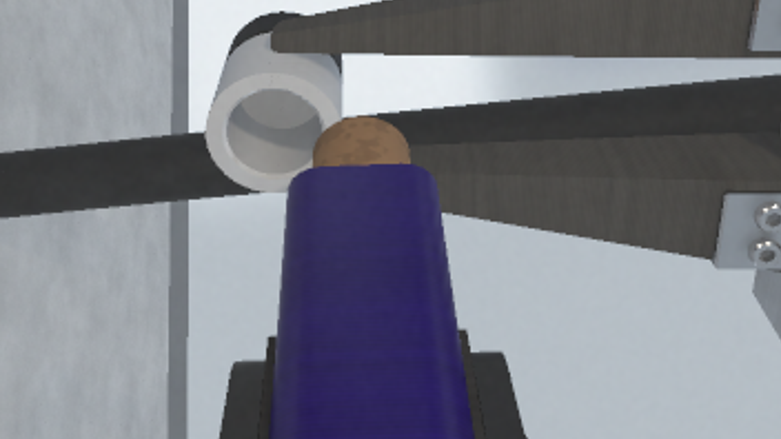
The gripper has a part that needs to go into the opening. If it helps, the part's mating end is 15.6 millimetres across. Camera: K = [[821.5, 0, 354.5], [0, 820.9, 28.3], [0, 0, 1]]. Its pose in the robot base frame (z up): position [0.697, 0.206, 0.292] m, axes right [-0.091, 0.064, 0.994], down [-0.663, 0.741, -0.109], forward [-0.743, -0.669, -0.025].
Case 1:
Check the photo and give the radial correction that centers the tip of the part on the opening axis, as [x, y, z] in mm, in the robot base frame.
[-3.0, 1.4, -15.9]

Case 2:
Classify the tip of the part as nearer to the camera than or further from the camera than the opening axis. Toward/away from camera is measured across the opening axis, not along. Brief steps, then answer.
Leading end at [361, 152], opening at [274, 134]
Gap along the axis ≈ 14.9 mm
Pushed straight in, it lands at [359, 109]
Its miss has a component of 30.3 px nearer to the camera
Scale that way ≈ 4.91 px/mm
Offset = 30.3 / 4.91 = 6.2 mm
So: Nearer

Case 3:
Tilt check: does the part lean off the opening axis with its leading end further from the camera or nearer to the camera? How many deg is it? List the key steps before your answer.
If it were straight, the part would be seen about 31° from end-on
It's seen about 41° from end-on
Its rear end leans 41 - 31 = 10° further from the camera, so its leading end points nearer to the camera
So: Nearer, 10 degrees

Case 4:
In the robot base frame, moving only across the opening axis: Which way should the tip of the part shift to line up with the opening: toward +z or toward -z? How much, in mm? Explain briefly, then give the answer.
Move to the right ≈ -15.0 mm, along [-0.16, 0.08, 0.98]
Move further from the camera ≈ 6.2 mm, along [-0.88, 0.43, -0.18]
z: -15.0 × 0.98 + 6.2 × -0.18 = -15.8 mm
So: -z, 15.8 mm

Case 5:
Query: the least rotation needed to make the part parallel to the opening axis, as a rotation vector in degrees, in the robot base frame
[1, 0, -10]

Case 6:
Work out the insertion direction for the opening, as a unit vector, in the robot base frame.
[-0.44, -0.90, 0.00]

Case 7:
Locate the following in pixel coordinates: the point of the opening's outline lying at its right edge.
[322, 137]

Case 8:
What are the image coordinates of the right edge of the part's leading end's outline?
[406, 154]

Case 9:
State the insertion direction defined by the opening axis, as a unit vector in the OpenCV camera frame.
[-0.01, -0.37, 0.93]

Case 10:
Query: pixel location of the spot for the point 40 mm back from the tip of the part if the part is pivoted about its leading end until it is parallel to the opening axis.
[367, 327]
